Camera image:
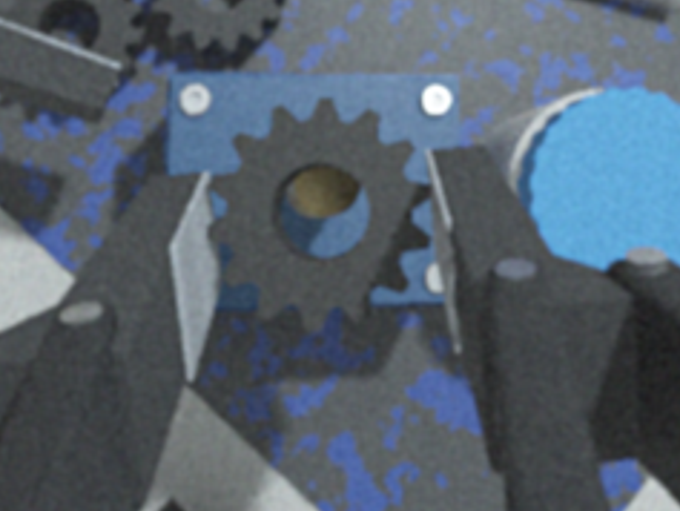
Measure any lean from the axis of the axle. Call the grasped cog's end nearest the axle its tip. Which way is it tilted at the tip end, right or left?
right
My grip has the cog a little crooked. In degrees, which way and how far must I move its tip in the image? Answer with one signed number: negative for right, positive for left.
8.0°
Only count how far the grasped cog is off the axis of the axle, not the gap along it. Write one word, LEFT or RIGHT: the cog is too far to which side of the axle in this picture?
LEFT
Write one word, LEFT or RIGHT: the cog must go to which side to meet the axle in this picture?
RIGHT
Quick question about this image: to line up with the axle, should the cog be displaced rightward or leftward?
It should be displaced rightward.
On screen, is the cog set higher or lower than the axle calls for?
lower
